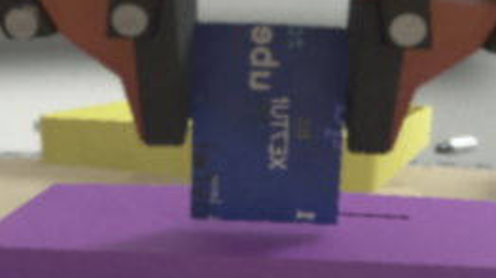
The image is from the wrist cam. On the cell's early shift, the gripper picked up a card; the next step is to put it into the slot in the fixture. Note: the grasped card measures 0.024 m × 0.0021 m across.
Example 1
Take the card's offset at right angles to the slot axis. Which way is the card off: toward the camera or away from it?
Toward the camera, 13 mm.

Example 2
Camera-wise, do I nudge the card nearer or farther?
farther

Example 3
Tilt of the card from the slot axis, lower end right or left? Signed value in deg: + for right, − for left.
0
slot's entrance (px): (343, 214)
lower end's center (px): (264, 221)
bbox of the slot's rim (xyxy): [276, 209, 409, 219]
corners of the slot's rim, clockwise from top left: (277, 209), (407, 215), (409, 219), (276, 212)
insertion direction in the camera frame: [-0.04, 0.94, 0.33]
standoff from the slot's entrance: 1 mm
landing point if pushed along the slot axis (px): (263, 229)
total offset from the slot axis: 19 mm
